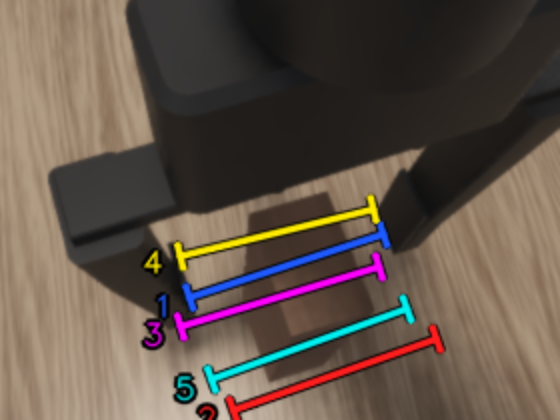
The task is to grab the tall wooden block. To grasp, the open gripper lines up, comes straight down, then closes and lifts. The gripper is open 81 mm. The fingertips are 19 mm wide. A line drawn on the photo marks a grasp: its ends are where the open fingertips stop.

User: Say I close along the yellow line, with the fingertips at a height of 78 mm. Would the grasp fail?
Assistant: No
